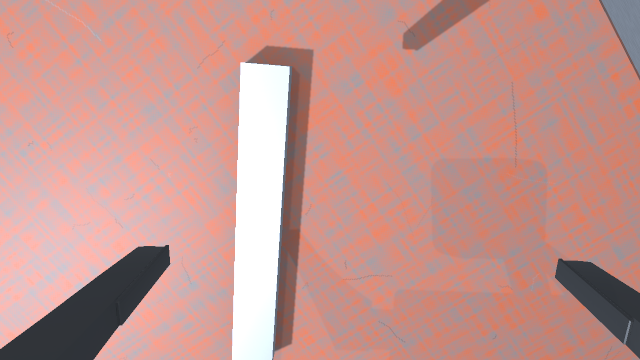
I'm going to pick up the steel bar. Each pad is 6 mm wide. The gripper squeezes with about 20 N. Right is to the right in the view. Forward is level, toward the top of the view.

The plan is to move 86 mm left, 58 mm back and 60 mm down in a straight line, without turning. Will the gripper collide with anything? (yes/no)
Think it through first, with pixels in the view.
Path of the gripper's tip: (361, 261) to (154, 316)
Height above the table: 101 mm to 41 mm
Nothing is in the way.
Answer: no
